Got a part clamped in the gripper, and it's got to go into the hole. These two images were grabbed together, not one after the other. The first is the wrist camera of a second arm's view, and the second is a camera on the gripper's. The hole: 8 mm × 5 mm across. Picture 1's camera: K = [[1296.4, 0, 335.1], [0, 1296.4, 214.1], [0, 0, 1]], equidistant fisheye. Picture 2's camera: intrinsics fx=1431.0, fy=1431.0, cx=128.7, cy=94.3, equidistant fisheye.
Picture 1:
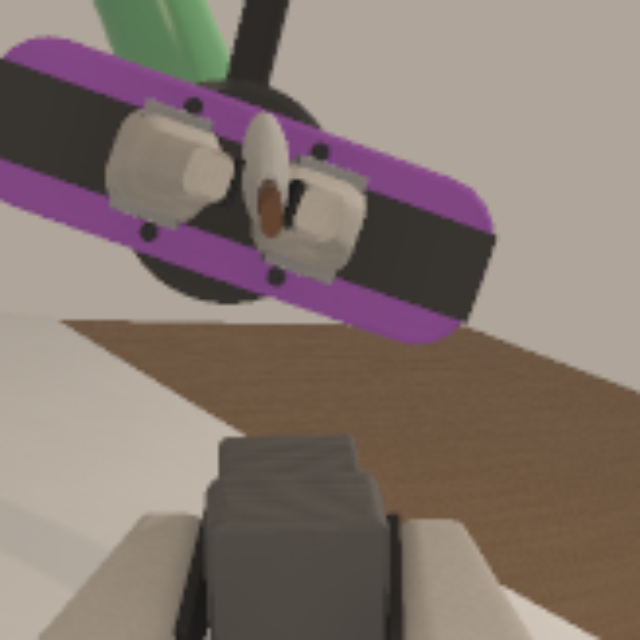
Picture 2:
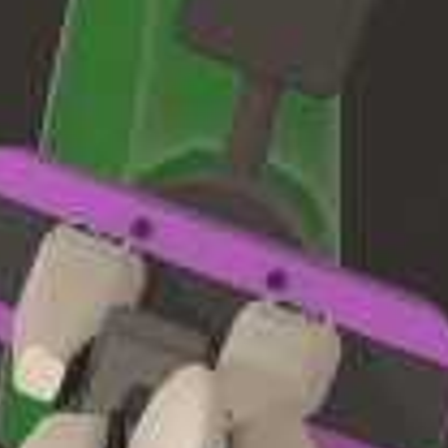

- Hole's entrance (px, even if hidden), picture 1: (287, 504)
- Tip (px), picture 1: (271, 218)
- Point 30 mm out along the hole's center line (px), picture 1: (277, 402)
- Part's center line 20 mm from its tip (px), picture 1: (267, 183)
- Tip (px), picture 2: (168, 401)
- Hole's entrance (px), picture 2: (136, 406)
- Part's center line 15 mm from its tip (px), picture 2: (169, 431)
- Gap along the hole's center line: 62.7 mm
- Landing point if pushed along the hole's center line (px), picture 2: (170, 306)
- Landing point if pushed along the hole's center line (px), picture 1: (291, 371)
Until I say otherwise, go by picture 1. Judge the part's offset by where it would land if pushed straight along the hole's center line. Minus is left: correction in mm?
-2.2 mm
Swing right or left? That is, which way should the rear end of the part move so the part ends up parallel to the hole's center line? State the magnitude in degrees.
0 degrees
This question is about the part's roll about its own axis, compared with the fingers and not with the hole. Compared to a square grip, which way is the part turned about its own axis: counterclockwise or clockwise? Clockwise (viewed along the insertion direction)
Clockwise
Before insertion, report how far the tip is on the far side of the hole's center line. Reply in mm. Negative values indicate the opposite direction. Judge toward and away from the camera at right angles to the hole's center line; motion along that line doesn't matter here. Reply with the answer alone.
-17.3
